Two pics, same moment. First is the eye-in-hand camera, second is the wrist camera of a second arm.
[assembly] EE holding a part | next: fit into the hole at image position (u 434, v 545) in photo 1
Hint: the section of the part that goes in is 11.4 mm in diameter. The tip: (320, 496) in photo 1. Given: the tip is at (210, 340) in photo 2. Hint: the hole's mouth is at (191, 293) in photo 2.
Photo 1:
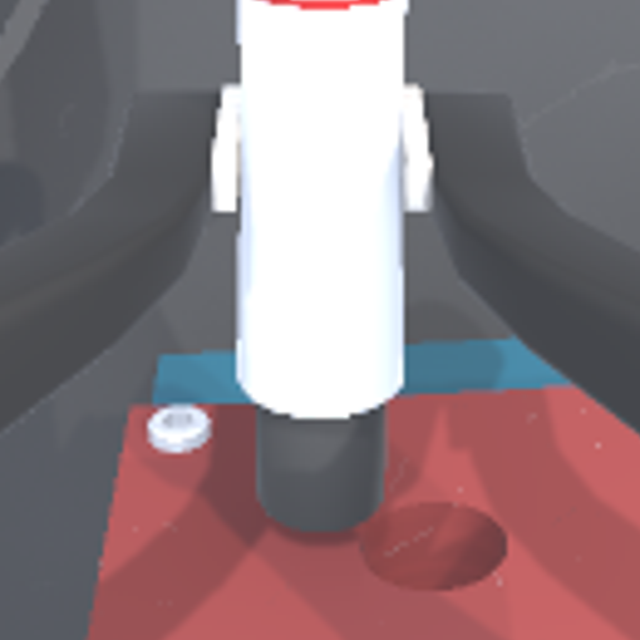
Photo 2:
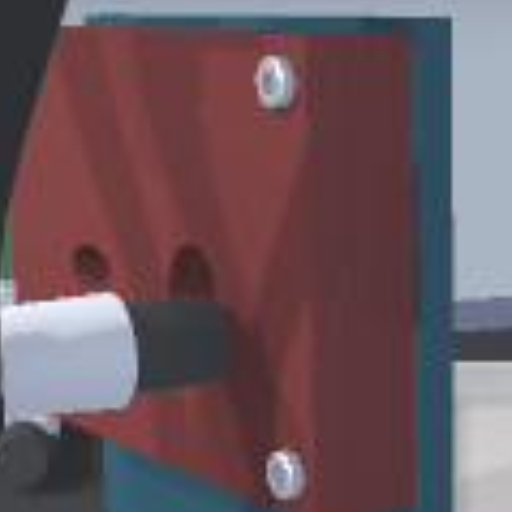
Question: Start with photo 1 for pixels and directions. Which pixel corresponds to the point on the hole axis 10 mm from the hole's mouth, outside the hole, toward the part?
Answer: (431, 452)
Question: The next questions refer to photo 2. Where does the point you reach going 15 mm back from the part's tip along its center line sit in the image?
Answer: (100, 352)
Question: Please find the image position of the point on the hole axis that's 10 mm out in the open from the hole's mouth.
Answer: (123, 301)
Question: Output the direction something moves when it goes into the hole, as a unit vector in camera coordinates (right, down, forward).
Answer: [0.82, -0.14, 0.55]
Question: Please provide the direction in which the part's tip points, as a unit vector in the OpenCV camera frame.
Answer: [0.86, -0.12, 0.50]
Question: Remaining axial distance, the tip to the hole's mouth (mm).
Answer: 2.8 mm
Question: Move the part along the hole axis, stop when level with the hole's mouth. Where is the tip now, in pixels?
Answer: (230, 337)
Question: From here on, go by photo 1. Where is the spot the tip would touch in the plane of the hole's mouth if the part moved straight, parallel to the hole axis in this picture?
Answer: (322, 520)
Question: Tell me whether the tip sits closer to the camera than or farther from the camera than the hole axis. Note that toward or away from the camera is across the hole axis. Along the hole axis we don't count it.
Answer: Farther
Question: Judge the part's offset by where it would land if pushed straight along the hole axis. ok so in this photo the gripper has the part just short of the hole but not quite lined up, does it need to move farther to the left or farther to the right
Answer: farther to the right
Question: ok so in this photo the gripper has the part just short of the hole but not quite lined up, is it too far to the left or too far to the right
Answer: too far to the left
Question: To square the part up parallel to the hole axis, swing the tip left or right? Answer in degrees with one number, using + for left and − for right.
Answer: -3
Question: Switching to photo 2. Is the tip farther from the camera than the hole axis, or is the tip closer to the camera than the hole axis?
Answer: Closer
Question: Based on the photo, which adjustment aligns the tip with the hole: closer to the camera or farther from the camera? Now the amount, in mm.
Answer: 8.7 mm farther
